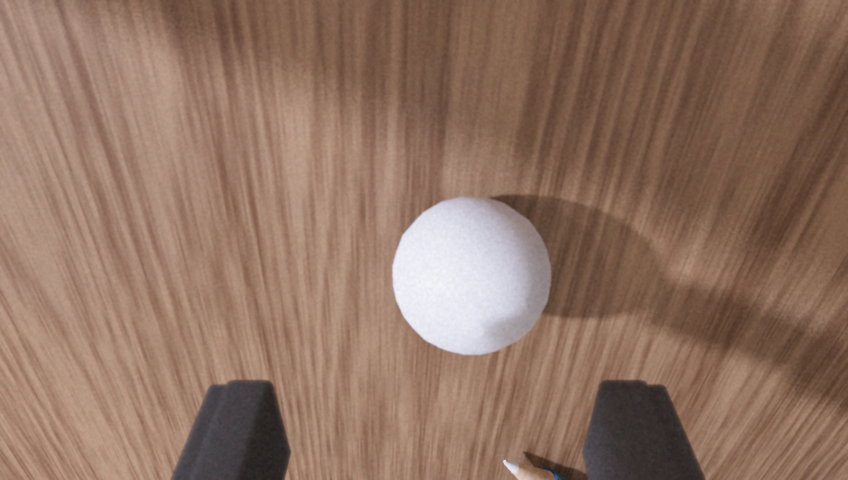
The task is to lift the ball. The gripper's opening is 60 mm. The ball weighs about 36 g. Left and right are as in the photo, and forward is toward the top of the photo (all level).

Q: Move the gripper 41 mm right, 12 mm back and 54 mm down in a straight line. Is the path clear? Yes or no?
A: No
